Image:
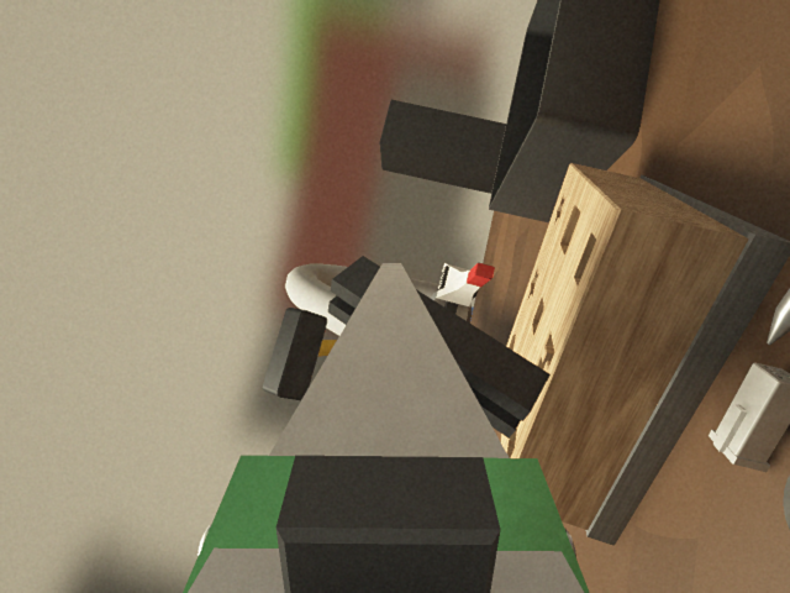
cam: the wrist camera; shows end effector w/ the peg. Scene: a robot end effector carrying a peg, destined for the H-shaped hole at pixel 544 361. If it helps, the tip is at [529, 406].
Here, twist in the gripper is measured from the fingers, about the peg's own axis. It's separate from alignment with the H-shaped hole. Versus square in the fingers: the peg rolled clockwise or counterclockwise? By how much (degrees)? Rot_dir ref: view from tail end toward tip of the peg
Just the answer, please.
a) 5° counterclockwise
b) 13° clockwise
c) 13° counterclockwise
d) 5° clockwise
b

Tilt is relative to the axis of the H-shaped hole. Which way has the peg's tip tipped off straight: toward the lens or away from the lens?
Toward the lens, by 8°.

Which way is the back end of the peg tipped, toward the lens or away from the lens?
Away from the lens

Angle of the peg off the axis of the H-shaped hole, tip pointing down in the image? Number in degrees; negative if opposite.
18

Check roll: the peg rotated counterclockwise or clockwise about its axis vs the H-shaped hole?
Clockwise

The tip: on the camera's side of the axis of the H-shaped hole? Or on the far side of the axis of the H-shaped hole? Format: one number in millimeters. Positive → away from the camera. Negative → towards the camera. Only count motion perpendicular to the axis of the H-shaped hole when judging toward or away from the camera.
-27.1

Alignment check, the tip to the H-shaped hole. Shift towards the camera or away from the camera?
Away
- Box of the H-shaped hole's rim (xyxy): [535, 330, 553, 393]
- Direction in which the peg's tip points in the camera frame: [0.81, 0.52, -0.28]
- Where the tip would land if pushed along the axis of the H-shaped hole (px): [552, 413]
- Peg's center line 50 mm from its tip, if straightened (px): [370, 359]
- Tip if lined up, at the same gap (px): [525, 356]
